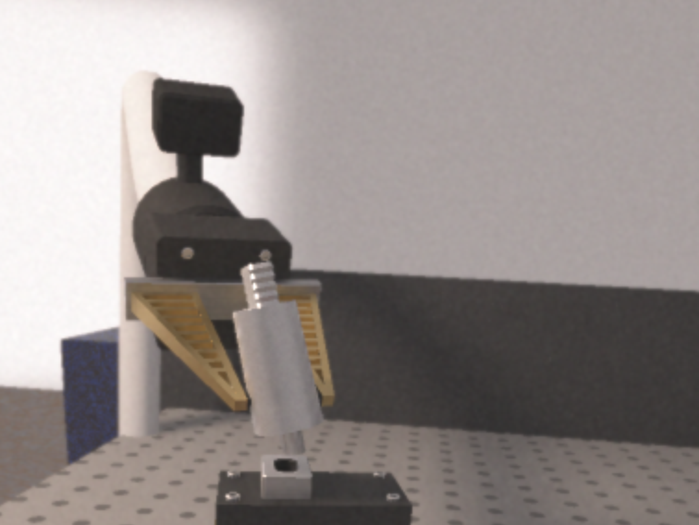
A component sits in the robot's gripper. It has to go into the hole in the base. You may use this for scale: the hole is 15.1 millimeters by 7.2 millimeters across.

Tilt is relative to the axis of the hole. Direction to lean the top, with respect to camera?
Toward the camera.
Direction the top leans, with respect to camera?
Away from the camera.
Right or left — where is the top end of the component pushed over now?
It is pushed over to the left.
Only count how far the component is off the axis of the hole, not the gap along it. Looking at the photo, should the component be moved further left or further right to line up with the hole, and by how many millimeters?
Further left, 2.6 mm
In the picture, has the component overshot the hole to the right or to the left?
It has overshot to the right.
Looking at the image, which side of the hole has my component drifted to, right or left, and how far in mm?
Right, 2.6 mm
